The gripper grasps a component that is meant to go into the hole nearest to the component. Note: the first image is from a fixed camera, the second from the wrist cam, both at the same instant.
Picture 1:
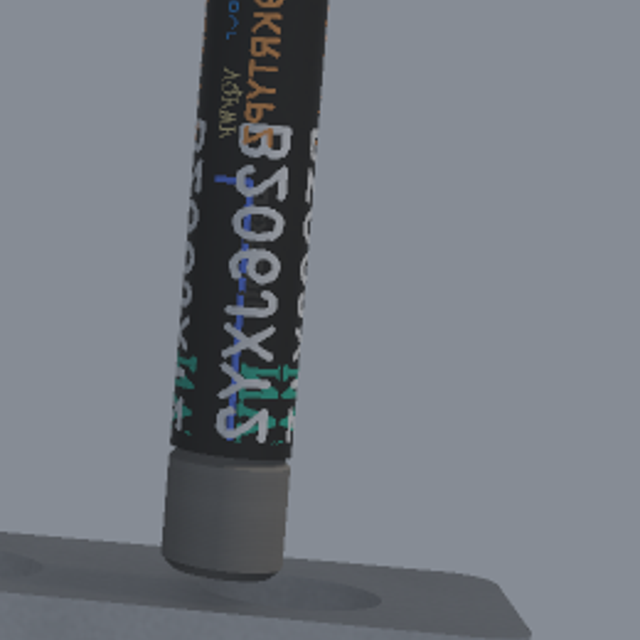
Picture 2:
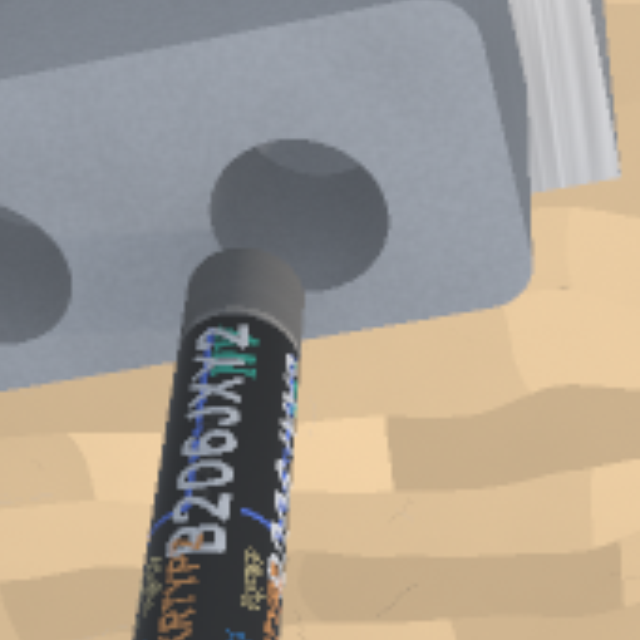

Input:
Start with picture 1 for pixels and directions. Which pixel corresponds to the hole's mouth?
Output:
(289, 591)

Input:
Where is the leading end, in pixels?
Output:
(220, 570)

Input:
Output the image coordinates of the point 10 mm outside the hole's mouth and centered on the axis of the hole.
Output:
(294, 486)

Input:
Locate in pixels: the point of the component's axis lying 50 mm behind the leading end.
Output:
(264, 39)

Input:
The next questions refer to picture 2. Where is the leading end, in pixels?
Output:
(246, 290)

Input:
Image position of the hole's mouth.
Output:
(299, 218)

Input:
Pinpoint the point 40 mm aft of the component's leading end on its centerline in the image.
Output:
(213, 584)

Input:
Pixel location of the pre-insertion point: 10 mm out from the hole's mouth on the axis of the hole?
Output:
(290, 279)

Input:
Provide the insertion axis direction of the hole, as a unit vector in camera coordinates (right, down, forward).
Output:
[0.00, -0.70, 0.72]

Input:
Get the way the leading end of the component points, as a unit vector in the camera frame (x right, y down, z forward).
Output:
[-0.03, -0.70, 0.72]

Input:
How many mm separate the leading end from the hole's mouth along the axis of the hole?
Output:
2.3 mm

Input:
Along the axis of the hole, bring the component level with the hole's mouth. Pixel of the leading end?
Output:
(249, 276)

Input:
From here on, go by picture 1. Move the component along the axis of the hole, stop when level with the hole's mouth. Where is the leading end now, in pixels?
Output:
(219, 595)

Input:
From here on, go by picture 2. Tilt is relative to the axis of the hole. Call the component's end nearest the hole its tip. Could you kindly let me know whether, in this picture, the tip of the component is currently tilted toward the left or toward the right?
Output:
The tip is tilted toward the left.

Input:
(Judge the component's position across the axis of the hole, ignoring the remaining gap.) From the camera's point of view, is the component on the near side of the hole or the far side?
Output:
The far side.

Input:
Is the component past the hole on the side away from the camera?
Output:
Yes
